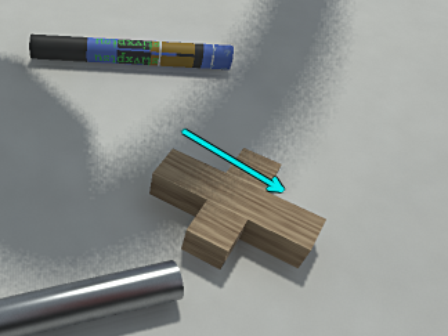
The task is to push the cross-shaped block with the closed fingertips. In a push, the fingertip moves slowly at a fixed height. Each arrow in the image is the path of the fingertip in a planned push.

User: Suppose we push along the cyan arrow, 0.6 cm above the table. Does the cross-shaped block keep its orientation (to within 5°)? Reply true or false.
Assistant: false
